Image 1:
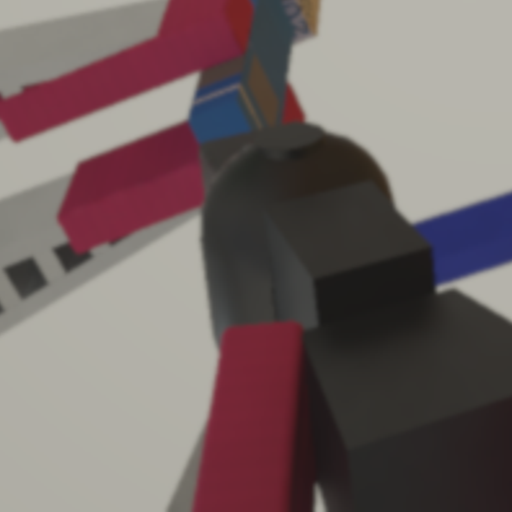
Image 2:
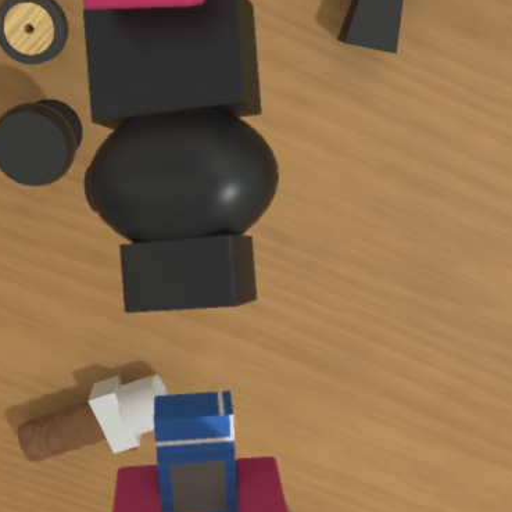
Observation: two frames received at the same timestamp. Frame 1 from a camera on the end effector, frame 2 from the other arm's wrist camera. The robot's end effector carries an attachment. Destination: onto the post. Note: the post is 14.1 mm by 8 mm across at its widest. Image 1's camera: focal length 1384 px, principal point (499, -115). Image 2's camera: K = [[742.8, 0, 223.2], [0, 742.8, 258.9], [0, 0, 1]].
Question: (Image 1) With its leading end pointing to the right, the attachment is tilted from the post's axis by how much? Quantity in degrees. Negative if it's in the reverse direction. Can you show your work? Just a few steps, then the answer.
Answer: Leading end at (258, 200)
50 mm back along its center line: (374, 367)
If it were straight, that would be at (219, 452)
The difference has a component of 137.2 px to the right
At about 9.36 px/mm, that's 137.2 / 9.36 = 14.7 mm
Its rear end leans asin(14.7 / 50) = 17° that way, so its leading end points to the left
Final answer: -17
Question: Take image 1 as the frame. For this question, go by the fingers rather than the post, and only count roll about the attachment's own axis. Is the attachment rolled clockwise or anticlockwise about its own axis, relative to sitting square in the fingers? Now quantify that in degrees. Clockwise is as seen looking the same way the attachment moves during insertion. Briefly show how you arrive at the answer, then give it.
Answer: Across its leading end, its midline runs from (206, 213) to (309, 187)
Square in the fingers, that would run from (206, 212) to (309, 189)
So it's rolled about 1° anticlockwise
Final answer: 1 deg anticlockwise
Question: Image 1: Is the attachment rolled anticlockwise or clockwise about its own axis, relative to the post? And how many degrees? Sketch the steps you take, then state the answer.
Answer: Across its leading end, its midline runs from (206, 213) to (309, 187)
Matched to the post, that would run from (211, 228) to (305, 173)
So it's rolled about 18° clockwise
Final answer: 18 deg clockwise
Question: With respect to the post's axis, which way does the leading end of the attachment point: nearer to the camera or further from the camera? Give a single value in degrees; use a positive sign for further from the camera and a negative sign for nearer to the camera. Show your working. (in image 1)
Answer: Leading end at (258, 200)
50 mm back along its center line: (374, 367)
If it were straight, that would be at (219, 452)
The difference has a component of 82.8 px nearer to the camera
At about 7.84 px/mm, that's 82.8 / 7.84 = 10.6 mm
Its rear end leans asin(10.6 / 50) = 12° that way, so its leading end points further from the camera
Final answer: 12
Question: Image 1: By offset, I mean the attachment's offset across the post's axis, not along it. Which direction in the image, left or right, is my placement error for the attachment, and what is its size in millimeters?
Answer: Right, 5.3 mm
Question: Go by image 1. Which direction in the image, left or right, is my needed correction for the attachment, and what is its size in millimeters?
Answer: Left, 5.3 mm
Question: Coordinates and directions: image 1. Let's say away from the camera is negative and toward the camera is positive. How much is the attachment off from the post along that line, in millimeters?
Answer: +2.2 mm
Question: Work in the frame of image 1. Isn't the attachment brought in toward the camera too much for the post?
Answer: Yes
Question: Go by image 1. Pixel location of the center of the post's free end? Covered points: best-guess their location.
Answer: (230, 148)
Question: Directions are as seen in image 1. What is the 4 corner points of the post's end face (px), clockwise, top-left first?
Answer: (186, 119), (236, 100), (274, 176), (225, 195)
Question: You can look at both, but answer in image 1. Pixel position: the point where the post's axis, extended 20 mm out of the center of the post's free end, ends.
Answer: (216, 220)
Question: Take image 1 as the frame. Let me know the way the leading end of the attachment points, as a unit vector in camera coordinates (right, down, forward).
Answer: [-0.41, -0.15, 0.90]
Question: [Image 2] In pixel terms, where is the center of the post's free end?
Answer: (192, 404)
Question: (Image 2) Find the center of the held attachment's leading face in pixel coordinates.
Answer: (192, 306)
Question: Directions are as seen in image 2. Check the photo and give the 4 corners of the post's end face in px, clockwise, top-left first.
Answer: (154, 395), (230, 390), (233, 414), (153, 420)
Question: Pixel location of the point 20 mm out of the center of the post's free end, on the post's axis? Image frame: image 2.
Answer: (186, 304)
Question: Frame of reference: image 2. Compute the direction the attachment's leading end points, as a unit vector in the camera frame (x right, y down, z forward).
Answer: [0.08, 1.00, 0.00]
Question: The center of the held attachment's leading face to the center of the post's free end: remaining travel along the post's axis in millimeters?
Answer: 16.9 mm
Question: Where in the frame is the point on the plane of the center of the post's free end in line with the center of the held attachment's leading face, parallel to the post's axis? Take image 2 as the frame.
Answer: (197, 388)
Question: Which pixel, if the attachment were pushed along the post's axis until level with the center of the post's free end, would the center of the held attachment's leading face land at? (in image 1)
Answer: (268, 140)
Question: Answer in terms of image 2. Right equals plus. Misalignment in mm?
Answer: 1.1 mm
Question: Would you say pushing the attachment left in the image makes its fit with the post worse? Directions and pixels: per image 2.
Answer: No
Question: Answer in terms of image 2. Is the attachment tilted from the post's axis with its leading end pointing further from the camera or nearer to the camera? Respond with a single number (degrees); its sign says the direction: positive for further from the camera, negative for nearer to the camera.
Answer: -21
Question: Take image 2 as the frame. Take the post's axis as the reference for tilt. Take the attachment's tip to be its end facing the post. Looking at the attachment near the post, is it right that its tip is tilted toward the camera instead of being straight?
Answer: Yes
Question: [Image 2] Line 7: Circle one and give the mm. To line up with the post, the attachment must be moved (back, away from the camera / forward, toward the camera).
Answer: Forward, toward the camera, 5.7 mm
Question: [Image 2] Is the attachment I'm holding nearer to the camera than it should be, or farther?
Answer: It's farther than it should be.
